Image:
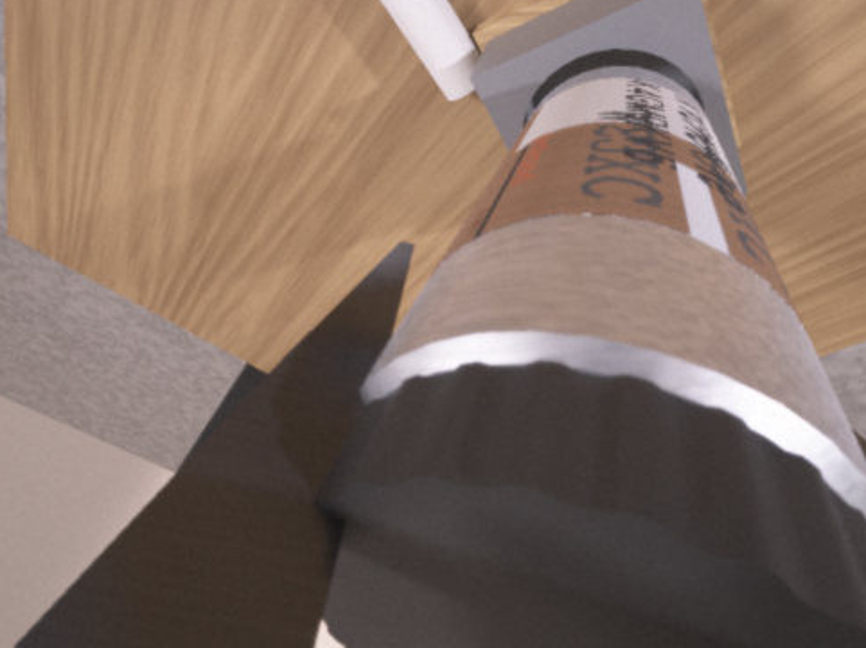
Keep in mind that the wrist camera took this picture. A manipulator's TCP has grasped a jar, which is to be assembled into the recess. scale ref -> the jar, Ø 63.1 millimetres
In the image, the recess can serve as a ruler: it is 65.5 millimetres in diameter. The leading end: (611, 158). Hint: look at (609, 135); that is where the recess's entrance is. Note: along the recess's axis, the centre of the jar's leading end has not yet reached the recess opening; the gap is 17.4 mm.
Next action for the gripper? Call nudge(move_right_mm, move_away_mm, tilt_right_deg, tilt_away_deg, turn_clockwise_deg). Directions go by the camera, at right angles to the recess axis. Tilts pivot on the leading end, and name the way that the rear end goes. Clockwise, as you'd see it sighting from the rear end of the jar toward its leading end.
nudge(-0.4, 0.7, 3, 11, 0)
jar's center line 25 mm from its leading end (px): (608, 188)
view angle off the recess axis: 30°
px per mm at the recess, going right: 2.8
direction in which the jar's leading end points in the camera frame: [0.29, -0.47, 0.84]
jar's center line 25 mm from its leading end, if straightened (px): (613, 202)
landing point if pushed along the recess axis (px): (610, 133)
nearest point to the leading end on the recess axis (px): (610, 160)
